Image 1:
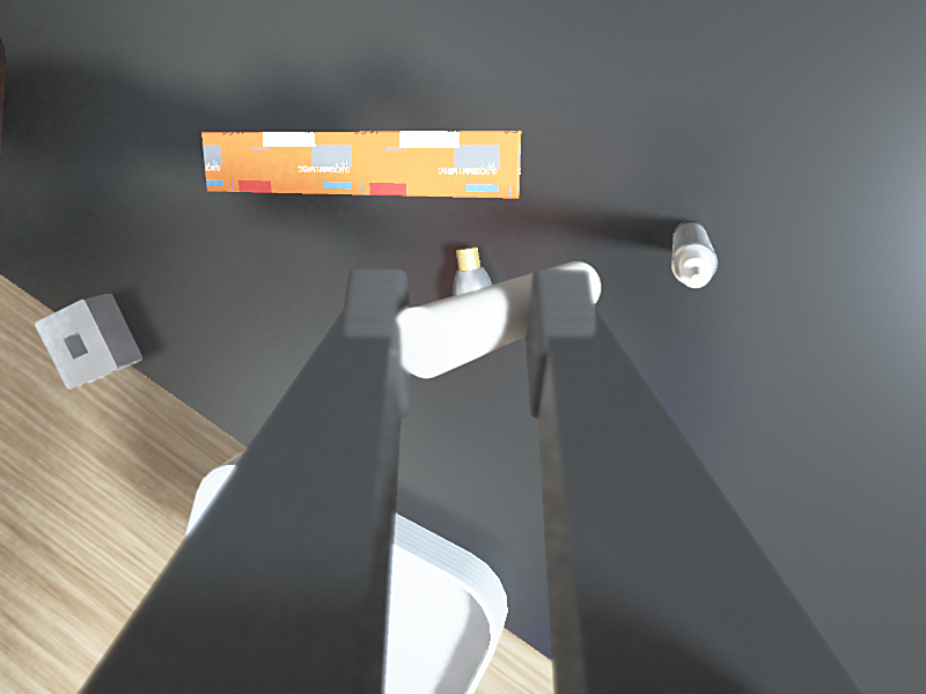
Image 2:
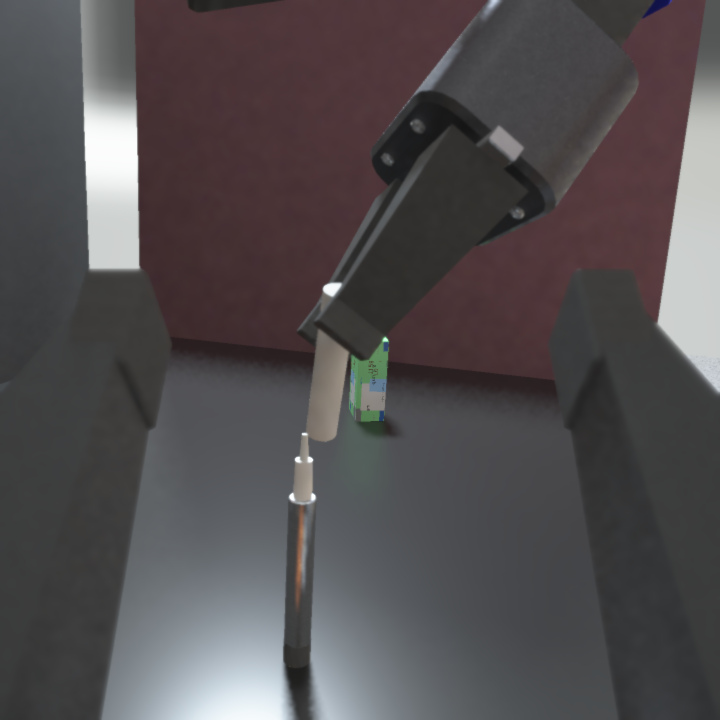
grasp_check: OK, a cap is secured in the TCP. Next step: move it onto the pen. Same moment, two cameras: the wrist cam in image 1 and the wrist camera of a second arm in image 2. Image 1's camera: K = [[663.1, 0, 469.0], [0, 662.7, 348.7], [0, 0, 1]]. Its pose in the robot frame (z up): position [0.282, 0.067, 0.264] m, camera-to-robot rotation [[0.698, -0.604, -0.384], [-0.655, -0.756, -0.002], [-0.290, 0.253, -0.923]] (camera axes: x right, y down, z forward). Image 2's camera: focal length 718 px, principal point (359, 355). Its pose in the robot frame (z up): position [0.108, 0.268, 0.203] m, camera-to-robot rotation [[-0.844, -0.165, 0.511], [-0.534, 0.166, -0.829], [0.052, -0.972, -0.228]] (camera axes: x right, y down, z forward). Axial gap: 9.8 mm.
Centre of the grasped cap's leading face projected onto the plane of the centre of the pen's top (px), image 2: (320, 457)
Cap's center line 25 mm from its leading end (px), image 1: (523, 305)
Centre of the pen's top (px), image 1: (697, 280)
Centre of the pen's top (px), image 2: (304, 434)
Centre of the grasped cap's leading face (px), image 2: (321, 432)
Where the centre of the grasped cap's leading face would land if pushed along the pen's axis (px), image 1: (583, 279)
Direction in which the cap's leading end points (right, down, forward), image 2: [-0.14, 0.86, 0.49]
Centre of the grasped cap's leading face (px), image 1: (577, 286)
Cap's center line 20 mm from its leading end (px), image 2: (327, 387)
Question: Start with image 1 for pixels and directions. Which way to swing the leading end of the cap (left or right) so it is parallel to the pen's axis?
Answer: Left
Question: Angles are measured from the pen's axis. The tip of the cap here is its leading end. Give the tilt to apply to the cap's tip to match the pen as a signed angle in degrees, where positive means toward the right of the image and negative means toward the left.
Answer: -17°
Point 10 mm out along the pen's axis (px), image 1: (698, 287)
